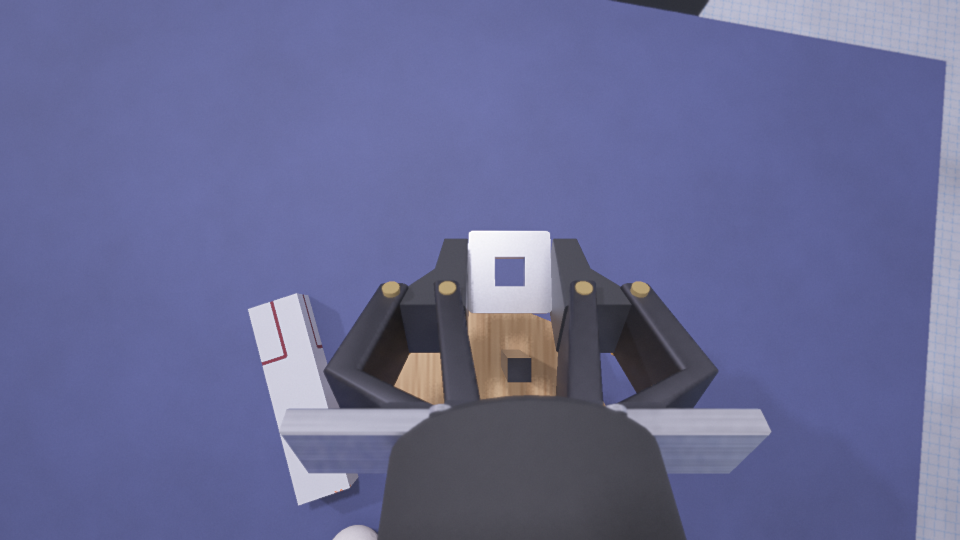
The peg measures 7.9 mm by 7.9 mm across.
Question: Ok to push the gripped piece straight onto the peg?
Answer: Not yet. Shift the gripped piece 0.35 cm right and 3.16 cm toward the bottom of the picture. Then slide it straight on.
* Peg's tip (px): [519, 370]
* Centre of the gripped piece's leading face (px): [508, 273]
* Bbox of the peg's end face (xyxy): [507, 357, 531, 382]
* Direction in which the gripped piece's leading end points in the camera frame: [0.00, 0.16, 0.99]
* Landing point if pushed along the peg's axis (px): [508, 274]
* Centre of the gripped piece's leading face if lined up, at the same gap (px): [520, 371]
